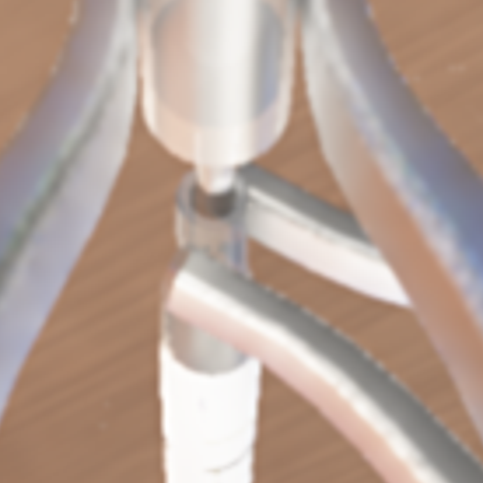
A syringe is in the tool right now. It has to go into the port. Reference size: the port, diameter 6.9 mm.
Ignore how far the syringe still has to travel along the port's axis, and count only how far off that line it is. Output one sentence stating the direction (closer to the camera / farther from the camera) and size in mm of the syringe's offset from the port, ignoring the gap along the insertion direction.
The syringe is 3 mm closer to the camera.
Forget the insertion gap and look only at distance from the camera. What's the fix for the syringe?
Move it away from the camera.
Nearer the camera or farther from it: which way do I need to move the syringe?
Farther from it.
